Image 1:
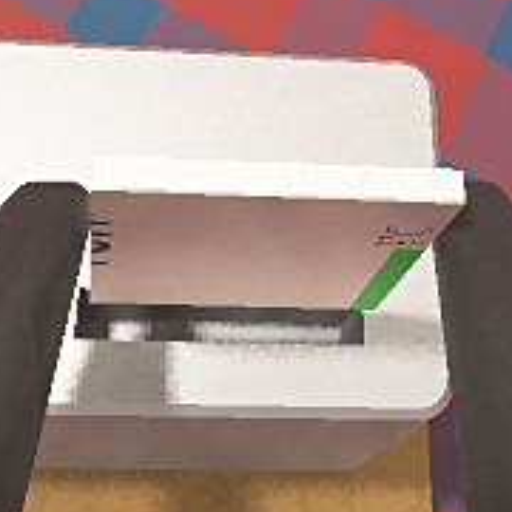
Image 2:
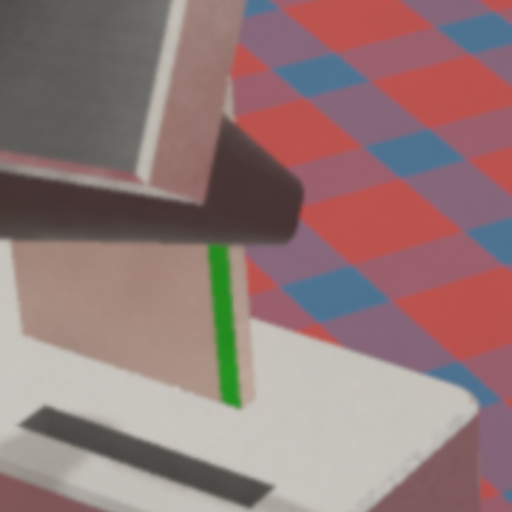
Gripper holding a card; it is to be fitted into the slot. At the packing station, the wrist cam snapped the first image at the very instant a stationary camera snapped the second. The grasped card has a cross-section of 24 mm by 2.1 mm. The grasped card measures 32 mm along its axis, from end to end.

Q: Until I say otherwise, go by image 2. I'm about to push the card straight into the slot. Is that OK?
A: Yes. It's lined up and straight, so guide it straight in.

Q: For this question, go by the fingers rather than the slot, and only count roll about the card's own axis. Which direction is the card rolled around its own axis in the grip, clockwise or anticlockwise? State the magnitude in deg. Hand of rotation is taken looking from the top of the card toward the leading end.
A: Anticlockwise, 0.3 deg
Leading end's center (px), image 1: [234, 293]
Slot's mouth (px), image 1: [221, 317]
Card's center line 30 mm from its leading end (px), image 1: [277, 188]
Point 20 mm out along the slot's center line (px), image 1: [244, 262]
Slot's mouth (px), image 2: [145, 455]
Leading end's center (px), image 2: [138, 368]
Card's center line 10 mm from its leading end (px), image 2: [127, 272]
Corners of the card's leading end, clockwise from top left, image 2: [22, 337], [37, 326], [256, 401], [242, 412]
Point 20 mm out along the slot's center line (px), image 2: [125, 267]
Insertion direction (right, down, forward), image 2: [-0.06, 0.81, 0.58]
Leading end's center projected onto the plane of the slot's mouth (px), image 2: [147, 456]
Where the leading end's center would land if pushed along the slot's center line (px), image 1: [224, 317]
